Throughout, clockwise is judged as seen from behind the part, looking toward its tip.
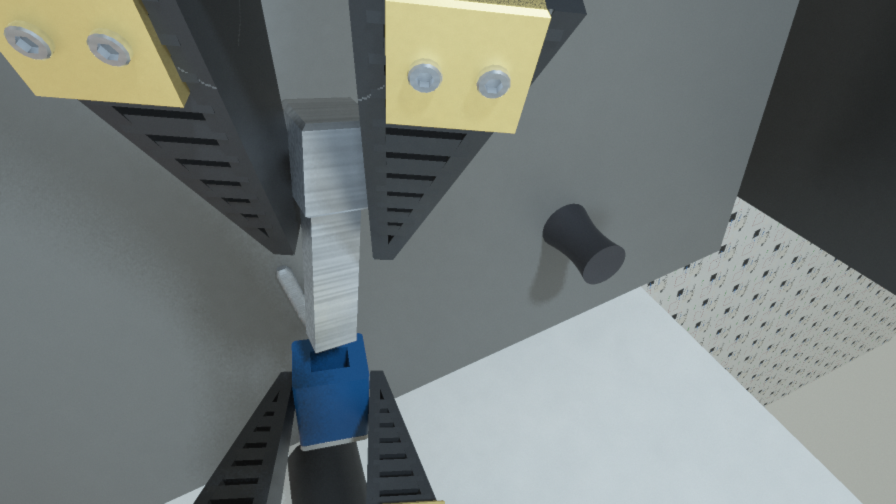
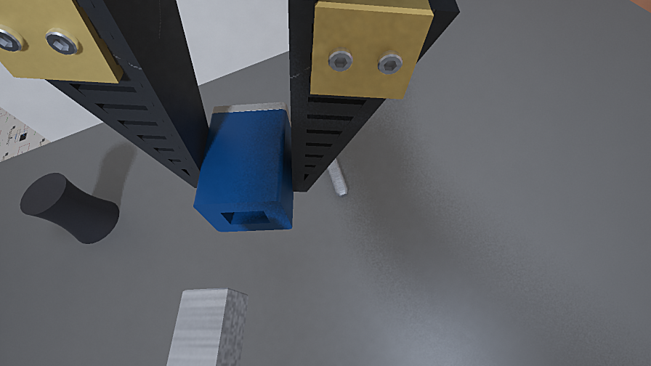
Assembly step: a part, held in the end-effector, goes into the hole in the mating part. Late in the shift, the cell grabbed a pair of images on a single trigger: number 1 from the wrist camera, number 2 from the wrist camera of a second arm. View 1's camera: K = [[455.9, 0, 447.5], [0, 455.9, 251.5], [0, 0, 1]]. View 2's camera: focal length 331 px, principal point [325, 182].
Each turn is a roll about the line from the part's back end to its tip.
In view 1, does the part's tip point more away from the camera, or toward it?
Away
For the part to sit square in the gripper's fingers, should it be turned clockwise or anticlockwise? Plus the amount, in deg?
Clockwise, 28.5°
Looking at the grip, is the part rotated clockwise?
No
